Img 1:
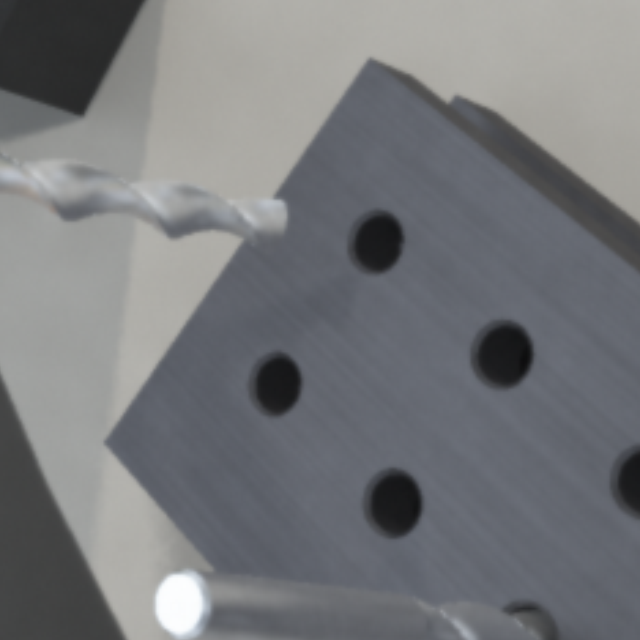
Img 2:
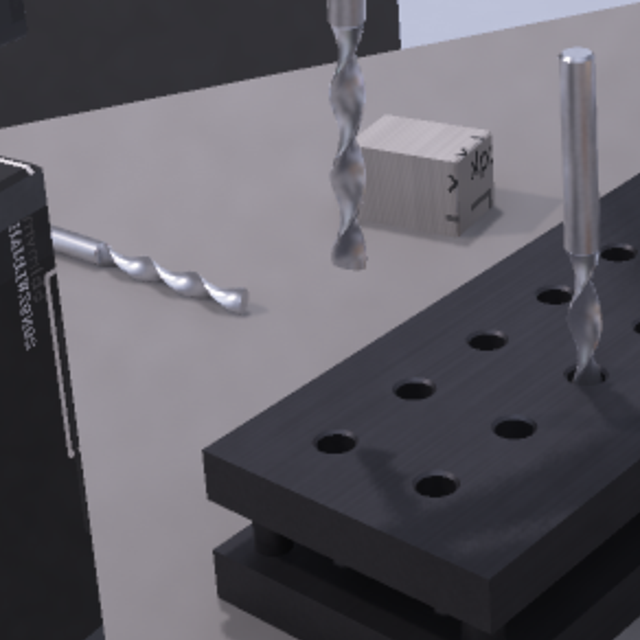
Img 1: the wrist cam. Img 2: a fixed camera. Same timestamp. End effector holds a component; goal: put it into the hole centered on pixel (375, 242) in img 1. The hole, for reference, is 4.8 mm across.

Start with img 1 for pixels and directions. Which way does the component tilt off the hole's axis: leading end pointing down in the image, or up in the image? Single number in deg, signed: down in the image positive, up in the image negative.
-5

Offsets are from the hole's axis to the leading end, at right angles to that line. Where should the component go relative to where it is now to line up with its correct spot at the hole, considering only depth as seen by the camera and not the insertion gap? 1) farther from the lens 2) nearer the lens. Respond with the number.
1

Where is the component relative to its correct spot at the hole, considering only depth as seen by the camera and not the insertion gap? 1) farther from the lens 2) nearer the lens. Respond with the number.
2

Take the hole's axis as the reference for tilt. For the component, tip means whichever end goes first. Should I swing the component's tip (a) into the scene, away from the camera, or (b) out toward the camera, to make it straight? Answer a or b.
a

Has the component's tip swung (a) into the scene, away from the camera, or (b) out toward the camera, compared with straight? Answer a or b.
b

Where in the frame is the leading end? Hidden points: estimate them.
(274, 227)

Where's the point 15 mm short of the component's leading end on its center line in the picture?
(141, 204)

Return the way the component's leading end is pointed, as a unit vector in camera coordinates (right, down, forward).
[0.75, 0.18, 0.64]

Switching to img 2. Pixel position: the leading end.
(348, 265)

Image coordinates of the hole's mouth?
(335, 441)

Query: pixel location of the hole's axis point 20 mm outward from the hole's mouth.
(323, 296)

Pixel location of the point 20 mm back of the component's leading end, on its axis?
(347, 117)

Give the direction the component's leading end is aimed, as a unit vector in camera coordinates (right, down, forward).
[0.05, 0.91, 0.42]

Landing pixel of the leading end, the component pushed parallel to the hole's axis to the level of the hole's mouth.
(360, 420)

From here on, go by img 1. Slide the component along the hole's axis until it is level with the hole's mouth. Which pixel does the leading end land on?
(424, 274)

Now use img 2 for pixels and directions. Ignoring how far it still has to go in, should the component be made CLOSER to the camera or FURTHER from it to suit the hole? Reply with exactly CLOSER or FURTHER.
CLOSER

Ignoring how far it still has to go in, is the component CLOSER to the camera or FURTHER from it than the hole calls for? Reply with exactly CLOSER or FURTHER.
FURTHER
